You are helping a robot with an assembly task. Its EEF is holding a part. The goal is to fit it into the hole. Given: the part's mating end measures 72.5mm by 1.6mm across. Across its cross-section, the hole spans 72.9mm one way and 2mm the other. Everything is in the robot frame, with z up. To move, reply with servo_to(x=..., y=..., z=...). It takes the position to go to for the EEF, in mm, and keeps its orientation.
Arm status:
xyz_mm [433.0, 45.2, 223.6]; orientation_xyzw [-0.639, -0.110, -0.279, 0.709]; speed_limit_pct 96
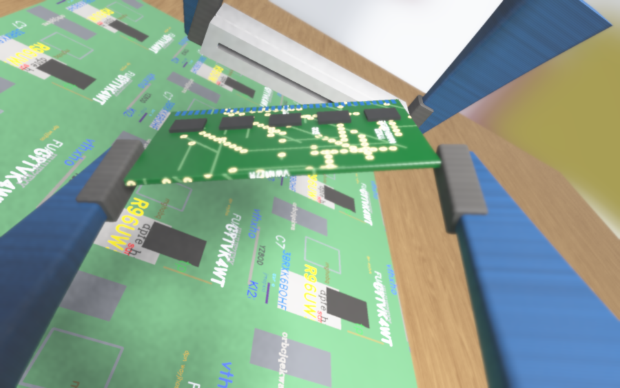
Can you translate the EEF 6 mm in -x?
servo_to(x=427.0, y=45.2, z=223.6)
